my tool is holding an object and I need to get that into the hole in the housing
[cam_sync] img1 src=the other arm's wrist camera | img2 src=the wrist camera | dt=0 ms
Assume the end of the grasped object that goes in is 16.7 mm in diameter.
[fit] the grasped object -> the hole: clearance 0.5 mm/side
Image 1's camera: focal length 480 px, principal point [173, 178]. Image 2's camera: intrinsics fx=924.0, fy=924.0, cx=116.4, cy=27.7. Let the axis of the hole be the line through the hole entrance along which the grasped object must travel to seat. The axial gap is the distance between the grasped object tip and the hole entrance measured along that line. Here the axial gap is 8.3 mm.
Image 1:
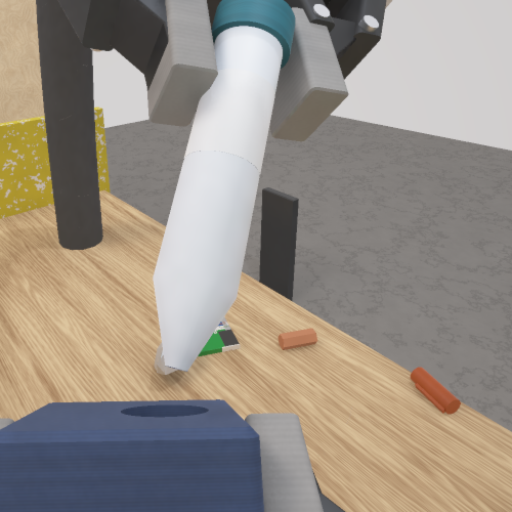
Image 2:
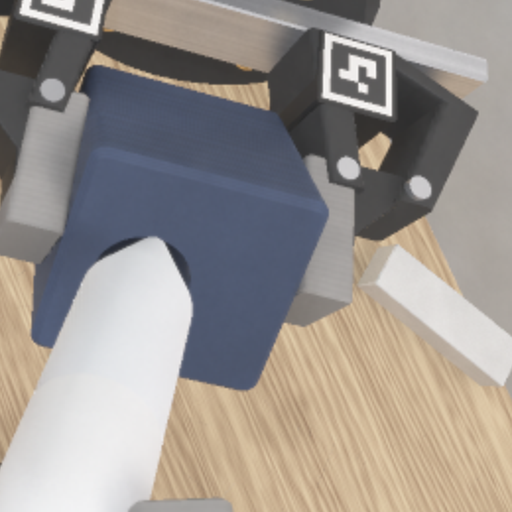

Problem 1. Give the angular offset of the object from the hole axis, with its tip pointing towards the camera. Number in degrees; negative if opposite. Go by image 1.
5
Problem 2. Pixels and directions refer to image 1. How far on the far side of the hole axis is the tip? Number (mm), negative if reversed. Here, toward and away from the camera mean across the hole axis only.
-11.6
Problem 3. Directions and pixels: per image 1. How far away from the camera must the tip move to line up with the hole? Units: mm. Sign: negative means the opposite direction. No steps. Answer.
11.6
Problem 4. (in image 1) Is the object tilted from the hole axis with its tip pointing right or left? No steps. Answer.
Left
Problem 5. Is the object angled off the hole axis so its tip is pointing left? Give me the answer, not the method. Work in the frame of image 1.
Yes
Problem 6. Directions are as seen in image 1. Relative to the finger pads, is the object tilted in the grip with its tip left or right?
Left
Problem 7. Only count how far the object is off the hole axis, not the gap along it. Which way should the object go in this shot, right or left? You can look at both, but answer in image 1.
It should go left.
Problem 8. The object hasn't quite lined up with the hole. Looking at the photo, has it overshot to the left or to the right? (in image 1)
It has overshot to the right.
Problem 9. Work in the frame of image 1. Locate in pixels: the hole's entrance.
[164, 410]
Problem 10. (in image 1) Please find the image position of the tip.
[176, 368]
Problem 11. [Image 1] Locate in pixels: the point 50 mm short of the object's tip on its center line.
[229, 134]
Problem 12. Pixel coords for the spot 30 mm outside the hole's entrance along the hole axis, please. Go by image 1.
[163, 260]
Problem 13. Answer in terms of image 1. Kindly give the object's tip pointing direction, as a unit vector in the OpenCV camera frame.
[-0.24, 0.89, -0.39]
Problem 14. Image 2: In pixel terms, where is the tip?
[153, 248]
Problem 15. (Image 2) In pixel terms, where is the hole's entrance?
[140, 281]
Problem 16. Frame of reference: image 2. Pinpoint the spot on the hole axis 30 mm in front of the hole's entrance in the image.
[156, 403]
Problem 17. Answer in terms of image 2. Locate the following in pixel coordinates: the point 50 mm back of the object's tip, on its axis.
[73, 489]
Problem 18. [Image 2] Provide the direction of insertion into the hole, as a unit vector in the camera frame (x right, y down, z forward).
[-0.05, -0.32, 0.95]
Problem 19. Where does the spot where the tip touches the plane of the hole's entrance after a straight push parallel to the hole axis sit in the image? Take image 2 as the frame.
[149, 221]
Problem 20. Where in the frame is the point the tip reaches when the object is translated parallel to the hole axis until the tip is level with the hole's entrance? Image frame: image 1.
[176, 419]
